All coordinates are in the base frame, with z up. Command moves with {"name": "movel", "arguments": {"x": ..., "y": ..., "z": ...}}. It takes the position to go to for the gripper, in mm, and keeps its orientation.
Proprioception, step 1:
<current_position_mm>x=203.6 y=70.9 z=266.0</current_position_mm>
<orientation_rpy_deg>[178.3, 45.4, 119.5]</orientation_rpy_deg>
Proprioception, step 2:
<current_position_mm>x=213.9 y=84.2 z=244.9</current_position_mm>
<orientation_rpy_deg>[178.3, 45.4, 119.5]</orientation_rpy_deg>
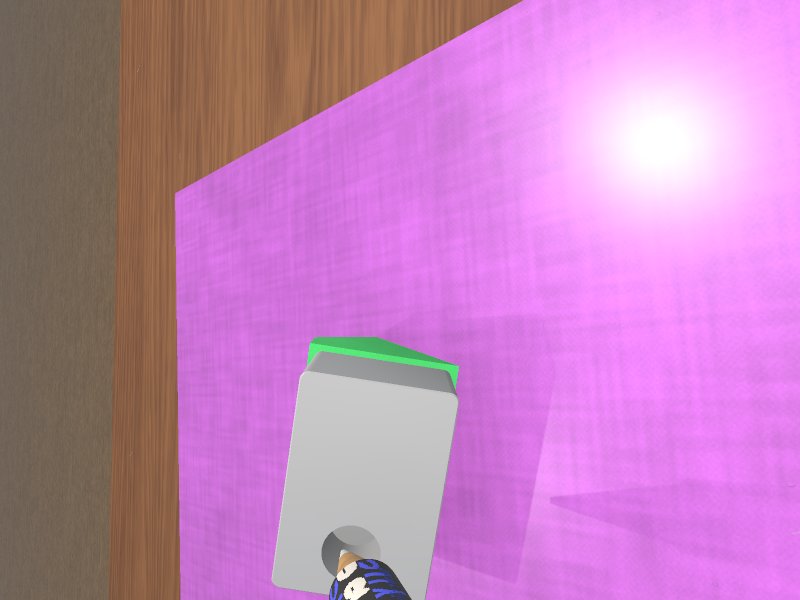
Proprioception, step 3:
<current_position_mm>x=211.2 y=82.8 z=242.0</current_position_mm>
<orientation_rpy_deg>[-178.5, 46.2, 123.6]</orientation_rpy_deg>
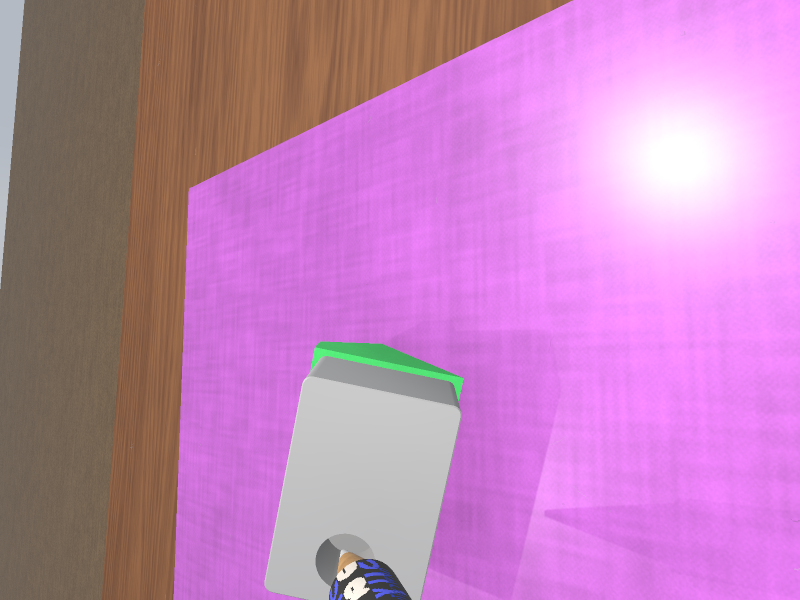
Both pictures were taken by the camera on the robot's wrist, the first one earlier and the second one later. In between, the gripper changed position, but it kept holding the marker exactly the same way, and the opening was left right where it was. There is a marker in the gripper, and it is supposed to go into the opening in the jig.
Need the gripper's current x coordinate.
211.2
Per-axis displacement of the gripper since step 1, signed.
x=7.6 y=11.9 z=-24.0
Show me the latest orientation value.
[-178.5, 46.2, 123.6]
